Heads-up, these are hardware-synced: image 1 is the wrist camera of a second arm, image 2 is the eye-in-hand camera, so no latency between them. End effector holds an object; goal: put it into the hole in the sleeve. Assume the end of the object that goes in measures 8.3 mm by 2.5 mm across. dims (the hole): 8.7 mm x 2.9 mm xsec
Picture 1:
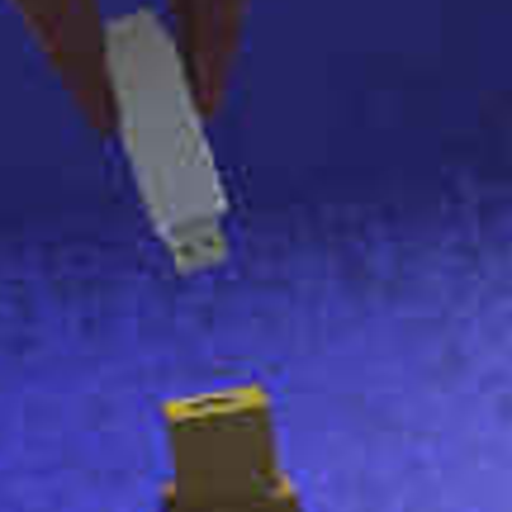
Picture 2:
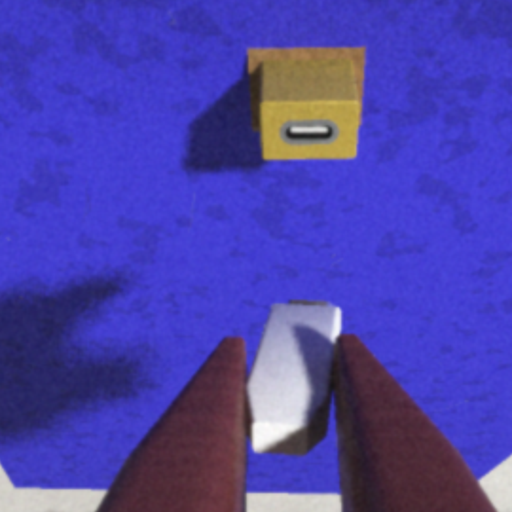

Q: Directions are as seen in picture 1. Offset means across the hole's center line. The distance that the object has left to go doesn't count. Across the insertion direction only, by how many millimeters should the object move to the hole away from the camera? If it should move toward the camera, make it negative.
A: +17.8 mm
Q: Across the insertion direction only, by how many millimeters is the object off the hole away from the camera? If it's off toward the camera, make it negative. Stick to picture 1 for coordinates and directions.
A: -17.8 mm
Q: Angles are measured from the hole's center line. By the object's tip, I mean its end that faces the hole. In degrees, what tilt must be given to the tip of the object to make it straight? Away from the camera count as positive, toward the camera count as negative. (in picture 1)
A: +16°
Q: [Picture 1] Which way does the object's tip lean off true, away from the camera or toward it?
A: Toward
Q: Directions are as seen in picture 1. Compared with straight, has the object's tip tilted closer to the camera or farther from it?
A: Closer to the camera.
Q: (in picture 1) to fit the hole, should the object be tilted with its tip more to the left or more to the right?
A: left
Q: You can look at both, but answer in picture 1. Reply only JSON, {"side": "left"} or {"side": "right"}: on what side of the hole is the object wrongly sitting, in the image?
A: {"side": "right"}
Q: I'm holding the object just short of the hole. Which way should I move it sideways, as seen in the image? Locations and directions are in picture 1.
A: Left.
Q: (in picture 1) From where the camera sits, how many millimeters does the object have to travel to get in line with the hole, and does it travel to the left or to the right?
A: 1.4 mm, to the left
